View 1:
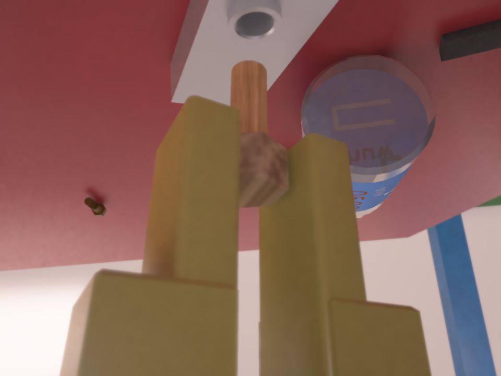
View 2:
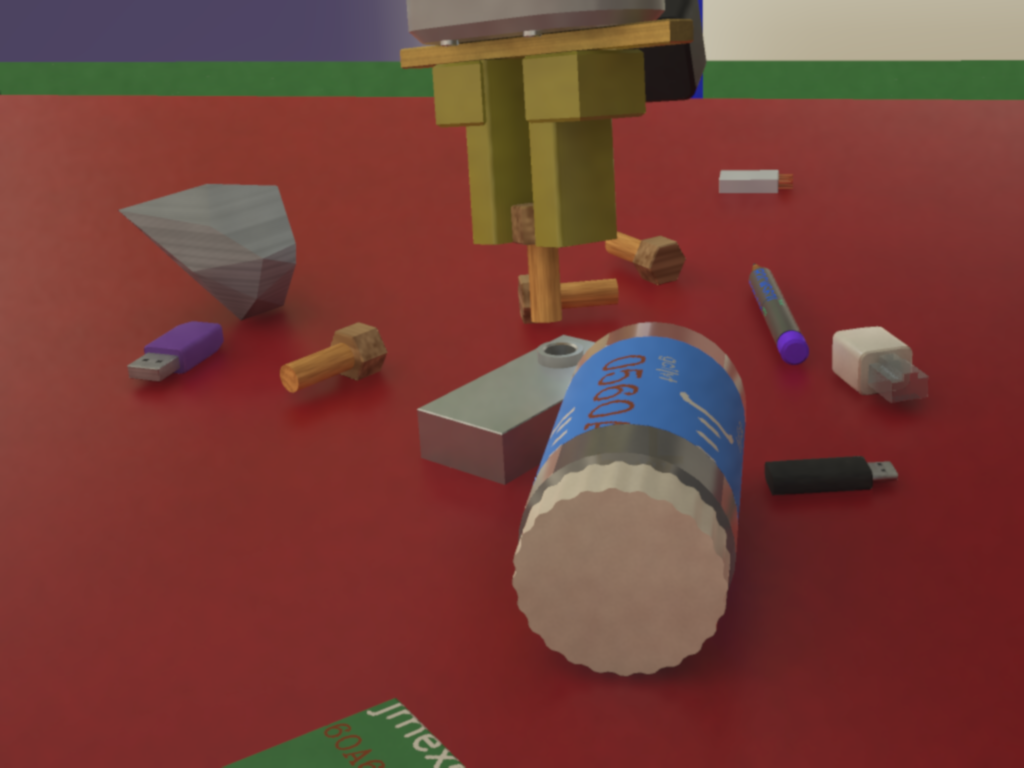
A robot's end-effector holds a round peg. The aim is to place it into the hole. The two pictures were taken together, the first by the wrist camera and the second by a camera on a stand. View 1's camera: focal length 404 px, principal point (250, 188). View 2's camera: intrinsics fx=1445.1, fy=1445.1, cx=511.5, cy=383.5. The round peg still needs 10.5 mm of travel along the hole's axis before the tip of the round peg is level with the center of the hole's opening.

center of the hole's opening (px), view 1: (255, 26)
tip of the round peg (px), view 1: (248, 73)
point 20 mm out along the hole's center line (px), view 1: (261, 98)
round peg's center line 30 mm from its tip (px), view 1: (248, 178)
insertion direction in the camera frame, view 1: [-0.08, -0.96, 0.27]
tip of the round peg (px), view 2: (546, 320)
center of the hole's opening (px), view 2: (560, 348)
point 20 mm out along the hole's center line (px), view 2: (557, 285)
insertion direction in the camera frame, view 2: [0.05, 0.92, 0.39]
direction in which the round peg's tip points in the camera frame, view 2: [0.06, 0.98, 0.19]
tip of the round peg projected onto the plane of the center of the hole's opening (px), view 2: (548, 353)
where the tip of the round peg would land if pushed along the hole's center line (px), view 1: (245, 37)

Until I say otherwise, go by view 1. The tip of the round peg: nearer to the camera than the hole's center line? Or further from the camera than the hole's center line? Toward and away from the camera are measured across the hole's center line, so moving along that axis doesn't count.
further

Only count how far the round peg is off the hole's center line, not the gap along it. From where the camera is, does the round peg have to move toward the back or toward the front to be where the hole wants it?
front

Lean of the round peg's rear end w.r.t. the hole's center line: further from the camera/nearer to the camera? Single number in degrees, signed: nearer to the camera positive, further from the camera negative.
+11

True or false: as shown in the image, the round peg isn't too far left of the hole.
False

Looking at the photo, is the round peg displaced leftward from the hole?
Yes

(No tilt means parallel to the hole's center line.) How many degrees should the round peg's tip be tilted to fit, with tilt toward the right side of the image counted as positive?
-4°

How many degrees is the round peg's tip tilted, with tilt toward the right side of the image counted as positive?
4°
